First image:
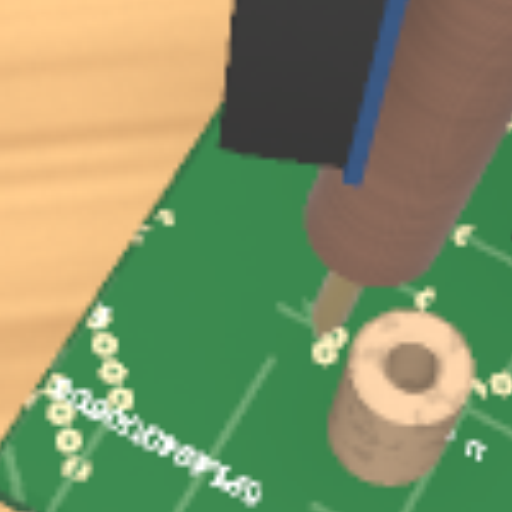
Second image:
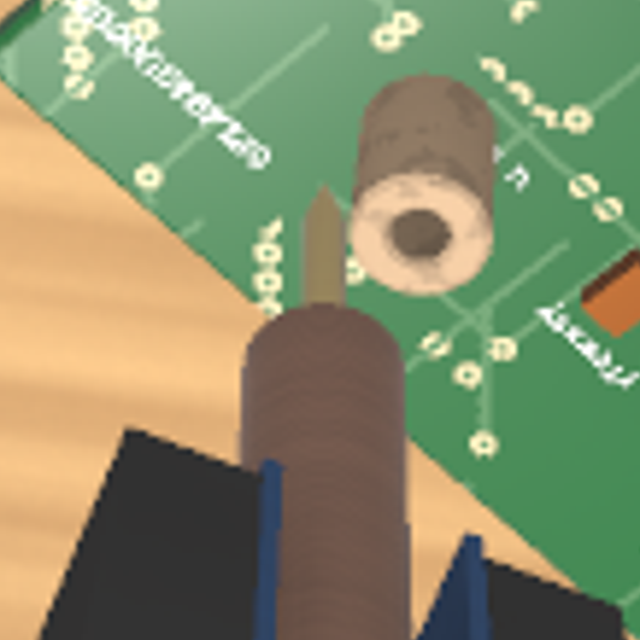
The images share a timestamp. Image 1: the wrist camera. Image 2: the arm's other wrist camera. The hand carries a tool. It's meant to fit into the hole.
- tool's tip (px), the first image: (318, 335)
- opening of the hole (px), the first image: (412, 363)
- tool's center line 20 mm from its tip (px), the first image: (392, 186)
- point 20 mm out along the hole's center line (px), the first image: (470, 216)
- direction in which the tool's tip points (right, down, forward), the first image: [-0.23, 0.41, 0.89]
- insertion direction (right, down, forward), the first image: [-0.16, 0.41, 0.90]
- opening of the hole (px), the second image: (420, 238)
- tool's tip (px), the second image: (324, 186)
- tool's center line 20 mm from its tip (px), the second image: (322, 430)
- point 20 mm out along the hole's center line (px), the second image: (401, 478)
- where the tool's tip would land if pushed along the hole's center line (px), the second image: (324, 184)
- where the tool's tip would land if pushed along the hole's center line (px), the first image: (318, 336)
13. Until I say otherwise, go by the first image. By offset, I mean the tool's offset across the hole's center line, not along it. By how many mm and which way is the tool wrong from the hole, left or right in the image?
5.9 mm left
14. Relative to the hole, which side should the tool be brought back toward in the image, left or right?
Right
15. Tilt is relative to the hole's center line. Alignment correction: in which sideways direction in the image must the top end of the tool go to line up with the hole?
Left
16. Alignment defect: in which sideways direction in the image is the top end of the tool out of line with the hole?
Right
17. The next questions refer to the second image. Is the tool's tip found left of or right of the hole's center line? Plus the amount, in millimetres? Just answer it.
5.3 mm left
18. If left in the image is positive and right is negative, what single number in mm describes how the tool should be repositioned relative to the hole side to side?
-5.3 mm
